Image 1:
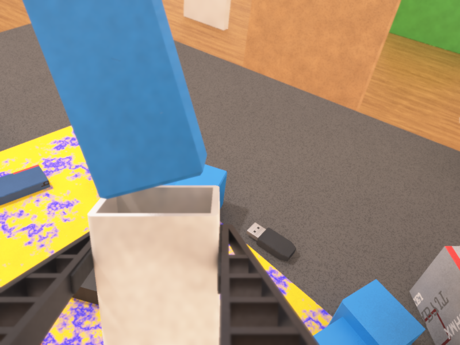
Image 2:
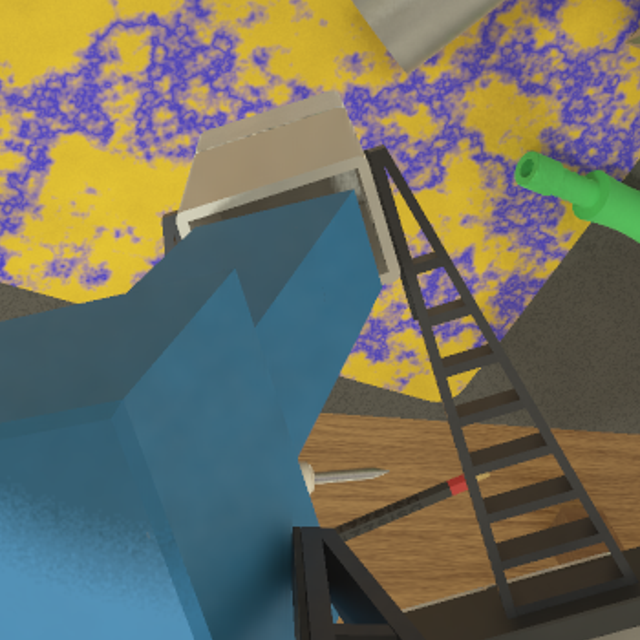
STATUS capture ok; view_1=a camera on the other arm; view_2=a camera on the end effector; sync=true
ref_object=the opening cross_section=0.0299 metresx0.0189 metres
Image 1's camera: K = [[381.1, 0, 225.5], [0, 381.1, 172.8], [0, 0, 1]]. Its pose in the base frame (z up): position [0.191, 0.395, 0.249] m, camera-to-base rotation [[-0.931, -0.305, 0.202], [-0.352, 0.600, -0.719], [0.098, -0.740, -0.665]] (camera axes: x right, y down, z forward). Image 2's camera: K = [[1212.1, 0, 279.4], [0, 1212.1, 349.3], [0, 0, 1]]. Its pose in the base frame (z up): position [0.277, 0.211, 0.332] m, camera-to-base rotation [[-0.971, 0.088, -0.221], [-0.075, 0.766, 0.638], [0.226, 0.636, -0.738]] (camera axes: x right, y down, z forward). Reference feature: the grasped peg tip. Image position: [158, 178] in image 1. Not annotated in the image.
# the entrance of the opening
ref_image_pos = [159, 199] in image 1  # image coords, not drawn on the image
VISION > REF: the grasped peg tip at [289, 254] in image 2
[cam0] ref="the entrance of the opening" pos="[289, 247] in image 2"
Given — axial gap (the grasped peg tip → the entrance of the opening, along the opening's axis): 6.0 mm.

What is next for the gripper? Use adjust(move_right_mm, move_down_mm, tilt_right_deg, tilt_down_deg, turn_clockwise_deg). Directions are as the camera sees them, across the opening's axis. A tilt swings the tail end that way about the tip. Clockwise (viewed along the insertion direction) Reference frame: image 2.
adjust(0.1, 0.3, 15, -3, -1)

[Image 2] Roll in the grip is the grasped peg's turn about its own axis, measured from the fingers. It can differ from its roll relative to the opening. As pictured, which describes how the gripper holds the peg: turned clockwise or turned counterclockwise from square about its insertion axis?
It's held turned counterclockwise from square.
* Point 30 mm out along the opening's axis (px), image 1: [152, 91]
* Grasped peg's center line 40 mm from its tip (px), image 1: [108, 31]
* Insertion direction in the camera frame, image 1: [0.00, 0.95, 0.32]
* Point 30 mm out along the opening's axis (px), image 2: [293, 300]
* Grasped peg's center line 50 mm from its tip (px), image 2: [197, 376]
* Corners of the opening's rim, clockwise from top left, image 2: [187, 221], [357, 167], [389, 272], [223, 323]
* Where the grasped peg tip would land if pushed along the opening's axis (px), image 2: [288, 245]
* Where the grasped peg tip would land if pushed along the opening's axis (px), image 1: [159, 198]

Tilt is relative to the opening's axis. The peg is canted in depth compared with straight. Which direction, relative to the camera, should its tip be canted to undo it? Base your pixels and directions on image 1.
Away from the camera

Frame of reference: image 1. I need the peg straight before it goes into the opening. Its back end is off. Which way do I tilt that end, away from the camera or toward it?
Toward the camera.
